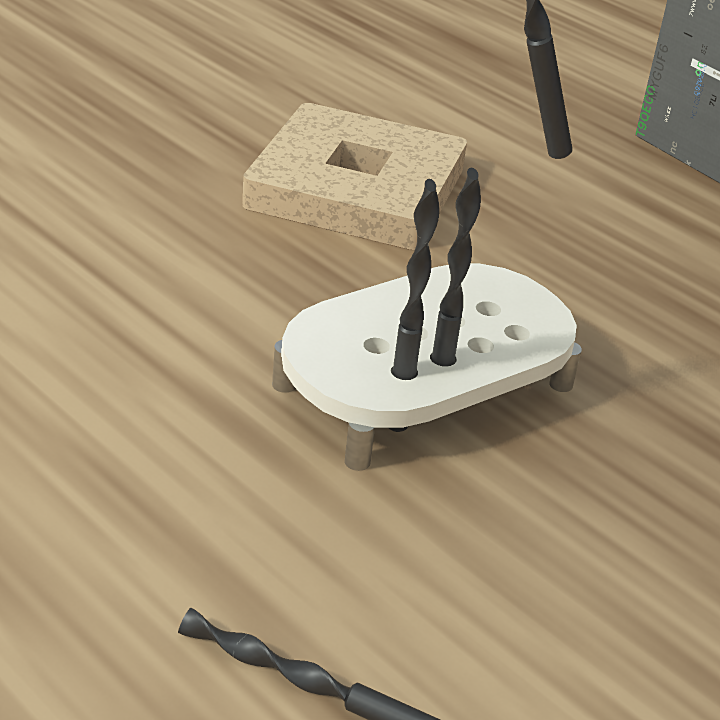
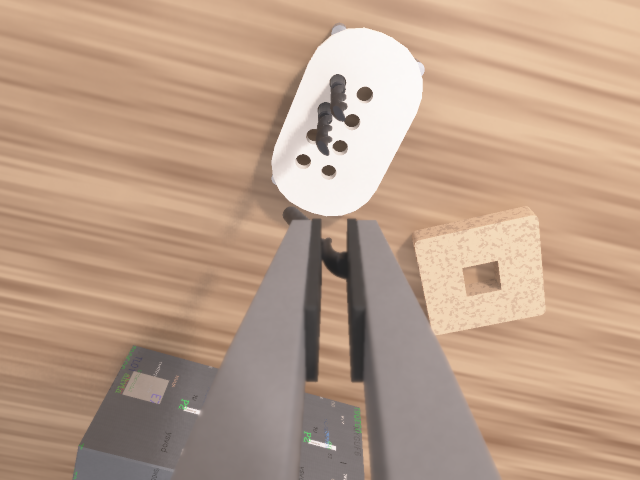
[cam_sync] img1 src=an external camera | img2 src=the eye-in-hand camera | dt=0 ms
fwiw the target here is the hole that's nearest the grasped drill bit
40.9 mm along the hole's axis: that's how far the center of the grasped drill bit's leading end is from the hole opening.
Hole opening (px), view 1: [517, 332]
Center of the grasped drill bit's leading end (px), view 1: [560, 153]
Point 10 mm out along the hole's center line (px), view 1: [525, 291]
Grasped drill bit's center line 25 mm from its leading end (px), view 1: [538, 34]
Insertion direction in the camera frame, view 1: [-0.09, 0.80, 0.60]
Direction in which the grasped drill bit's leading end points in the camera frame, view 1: [0.25, 0.72, 0.64]
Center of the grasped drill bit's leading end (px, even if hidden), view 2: [290, 214]
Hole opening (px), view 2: [303, 161]
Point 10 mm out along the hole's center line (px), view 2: [301, 171]
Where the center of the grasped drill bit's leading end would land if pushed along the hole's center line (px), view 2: [299, 164]
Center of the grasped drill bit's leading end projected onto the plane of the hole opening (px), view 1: [524, 332]
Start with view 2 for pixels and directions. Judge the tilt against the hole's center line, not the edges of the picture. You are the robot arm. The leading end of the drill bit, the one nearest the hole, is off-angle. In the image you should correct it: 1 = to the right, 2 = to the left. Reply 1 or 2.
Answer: 1
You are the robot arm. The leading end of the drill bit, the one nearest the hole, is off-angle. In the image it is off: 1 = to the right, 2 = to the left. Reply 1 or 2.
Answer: 2
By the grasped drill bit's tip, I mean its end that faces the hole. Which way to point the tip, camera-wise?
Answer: Toward the camera.
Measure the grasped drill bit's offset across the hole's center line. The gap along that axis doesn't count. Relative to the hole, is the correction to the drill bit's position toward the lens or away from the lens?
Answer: Toward the lens
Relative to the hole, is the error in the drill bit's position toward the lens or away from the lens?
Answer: Away from the lens
